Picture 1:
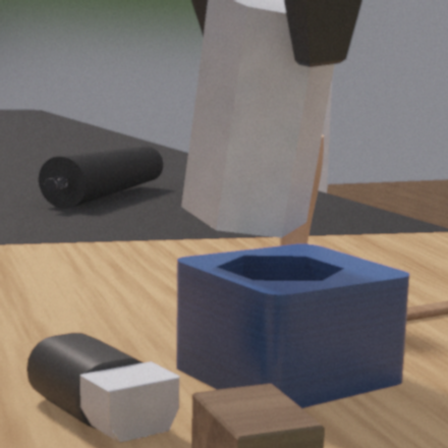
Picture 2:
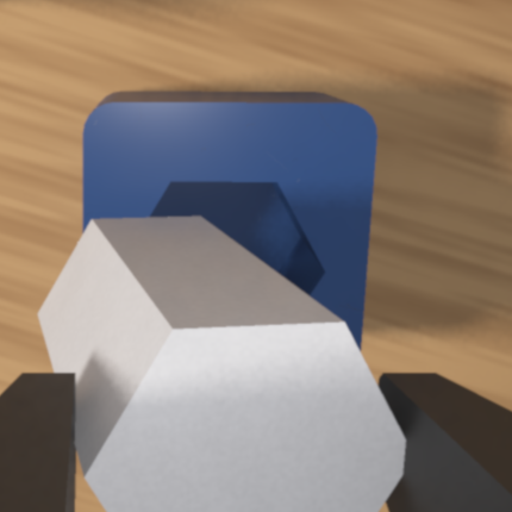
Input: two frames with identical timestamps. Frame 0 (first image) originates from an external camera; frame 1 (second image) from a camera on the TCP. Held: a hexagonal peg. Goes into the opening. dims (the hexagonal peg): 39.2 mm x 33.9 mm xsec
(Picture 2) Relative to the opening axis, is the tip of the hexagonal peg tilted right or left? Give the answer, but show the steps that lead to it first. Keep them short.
Tip at (145, 309)
50 mm back along its center line: (217, 414)
If it were straight, that would be at (141, 417)
The difference has a component of 76.5 px right
At about 7.68 px/mm, that's 76.5 / 7.68 = 10.0 mm
Its back end leans asin(10.0 / 50) = 12° that way, so its tip points left
=> left
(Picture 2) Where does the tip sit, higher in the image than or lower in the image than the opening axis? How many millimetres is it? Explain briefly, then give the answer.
Tip at (145, 309), opening at (220, 270)
Gap along the axis ≈ 14.5 mm
Pushed straight in, it lands at (146, 289)
Its miss has a component of 19.4 px down in the image
Scale that way ≈ 4.96 px/mm
Offset = 19.4 / 4.96 = 3.9 mm
=> lower, 3.9 mm
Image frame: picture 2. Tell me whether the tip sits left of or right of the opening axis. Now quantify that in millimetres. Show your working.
Tip at (145, 309), opening at (220, 270)
Gap along the axis ≈ 14.5 mm
Pushed straight in, it lands at (146, 289)
Its miss has a component of 74.2 px left
Scale that way ≈ 5.14 px/mm
Offset = 74.2 / 5.14 = 14.4 mm
=> left, 14.4 mm
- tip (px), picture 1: (245, 214)
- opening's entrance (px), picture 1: (281, 267)
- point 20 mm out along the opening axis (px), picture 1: (283, 203)
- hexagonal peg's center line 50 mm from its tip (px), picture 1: (269, 56)
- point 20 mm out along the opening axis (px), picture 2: (228, 298)
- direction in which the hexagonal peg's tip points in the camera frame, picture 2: [-0.14, -0.25, 0.96]
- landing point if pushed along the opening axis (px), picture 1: (243, 259)
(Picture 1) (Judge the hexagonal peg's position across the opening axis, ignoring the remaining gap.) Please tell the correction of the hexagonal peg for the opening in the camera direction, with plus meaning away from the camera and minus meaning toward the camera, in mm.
-9.4 mm
